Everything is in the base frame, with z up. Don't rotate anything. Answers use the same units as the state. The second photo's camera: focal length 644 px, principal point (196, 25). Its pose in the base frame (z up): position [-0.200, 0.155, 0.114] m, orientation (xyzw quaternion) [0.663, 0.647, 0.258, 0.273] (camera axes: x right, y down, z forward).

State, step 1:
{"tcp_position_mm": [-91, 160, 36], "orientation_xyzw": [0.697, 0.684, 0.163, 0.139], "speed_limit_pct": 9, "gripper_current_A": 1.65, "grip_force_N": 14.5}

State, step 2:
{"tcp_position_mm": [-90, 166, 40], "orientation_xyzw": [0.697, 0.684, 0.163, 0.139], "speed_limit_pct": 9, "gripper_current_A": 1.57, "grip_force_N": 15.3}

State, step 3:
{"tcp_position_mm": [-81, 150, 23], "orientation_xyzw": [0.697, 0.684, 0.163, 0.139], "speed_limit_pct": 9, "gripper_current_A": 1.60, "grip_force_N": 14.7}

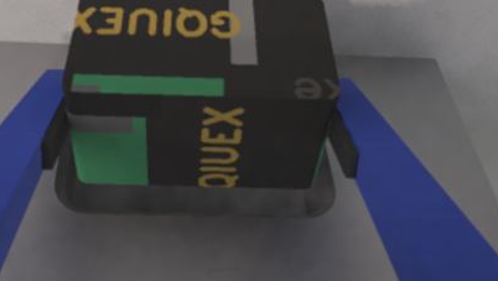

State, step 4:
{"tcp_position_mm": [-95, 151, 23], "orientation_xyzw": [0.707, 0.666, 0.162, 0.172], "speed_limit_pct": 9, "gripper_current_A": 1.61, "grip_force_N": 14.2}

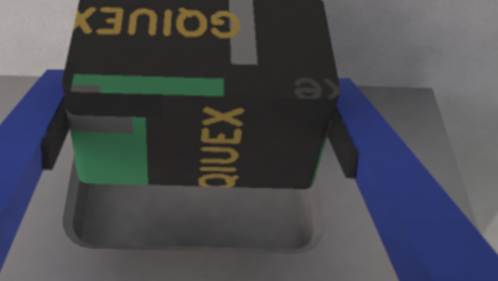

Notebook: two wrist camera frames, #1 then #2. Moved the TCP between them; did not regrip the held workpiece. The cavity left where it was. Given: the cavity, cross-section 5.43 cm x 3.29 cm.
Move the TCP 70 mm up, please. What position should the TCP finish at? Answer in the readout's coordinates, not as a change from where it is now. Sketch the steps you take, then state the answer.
Now at [-95, 151, 23]
Move by [0, 0, 70]
x: -95 + 0 = -95
y: 151 + 0 = 151
z: 23 + 70 = 93
Answer: [-95, 151, 93]
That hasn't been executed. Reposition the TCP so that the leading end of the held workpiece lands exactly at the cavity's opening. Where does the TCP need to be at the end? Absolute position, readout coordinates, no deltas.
[-78, 150, 23]
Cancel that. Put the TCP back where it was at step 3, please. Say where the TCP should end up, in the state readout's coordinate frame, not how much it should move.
[-81, 150, 23]
